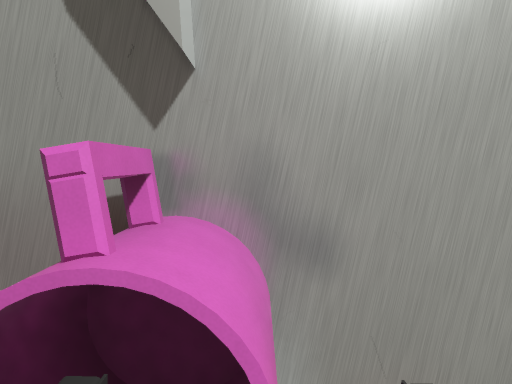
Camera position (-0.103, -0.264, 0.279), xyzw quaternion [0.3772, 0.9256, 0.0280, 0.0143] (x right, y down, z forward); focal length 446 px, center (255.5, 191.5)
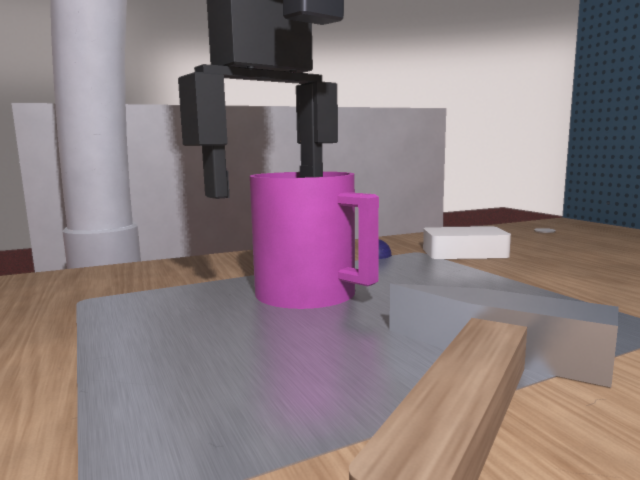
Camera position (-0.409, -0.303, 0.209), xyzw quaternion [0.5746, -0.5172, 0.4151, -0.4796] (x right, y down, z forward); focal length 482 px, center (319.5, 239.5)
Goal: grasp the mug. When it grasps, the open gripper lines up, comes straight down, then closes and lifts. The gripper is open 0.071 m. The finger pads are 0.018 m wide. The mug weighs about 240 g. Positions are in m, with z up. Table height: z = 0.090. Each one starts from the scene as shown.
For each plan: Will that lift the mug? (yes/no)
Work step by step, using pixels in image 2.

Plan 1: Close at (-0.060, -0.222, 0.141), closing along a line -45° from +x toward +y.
Open fingertips: (226, 243) and (307, 231)
Their height above the table: 0.051 m
Way in: clear.
The fingers overlap it by 0.045 m from their tips.
Width at the pads: 0.005 m
Once gripped, the pads press on it head-on.
Weight: about 240 g
Center of mass: (309, 244), 0.040 m horizontally from the middle of where it's gripped
The pads can hold that.
Answer: yes

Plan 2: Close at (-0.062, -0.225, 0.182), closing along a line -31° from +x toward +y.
Open fingertips: (234, 186) and (302, 179)
Their height above the table: 0.092 m
Way in: clear.
The fingers overlap it by 0.004 m from their tips.
Width at the pads: 0.004 m
Once gripped, the pads press on it about 10° from head-on.
Weight: about 240 g
Center of mass: (309, 244), 0.039 m horizontally from the middle of where it's gripped
The pads can hold that.
Answer: yes

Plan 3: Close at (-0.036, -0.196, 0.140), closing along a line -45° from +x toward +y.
Open fingertips: (203, 237) and (281, 226)
Their height above the table: 0.050 m
Way in: a finger hits the mug at (274, 173).
Answer: no

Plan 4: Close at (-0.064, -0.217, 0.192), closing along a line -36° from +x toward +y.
Open fingertips: (219, 172) and (295, 167)
Their height above the table: 0.102 m
Way in: clear.
Between the pads: nothing. They close 0.006 m short of it.
Answer: no

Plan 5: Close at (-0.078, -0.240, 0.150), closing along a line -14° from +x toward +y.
Open fingertips: (266, 238) and (307, 221)
Their height above the table: 0.060 m
Way in: clear.
The fingers overlap it by 0.036 m from their tips.
Width at the pads: 0.005 m
Once gripped, the pads press on it about 5° from head-on.
Weight: about 240 g
Center of mass: (309, 244), 0.036 m horizontally from the middle of where it's gripped
The pads can hold that.
Answer: yes

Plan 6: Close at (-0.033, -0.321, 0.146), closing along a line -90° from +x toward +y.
Open fingertips: (355, 224) and (448, 224)
Their height above the table: 0.056 m
Way in: a finger hits the mug at (352, 175).
Answer: no
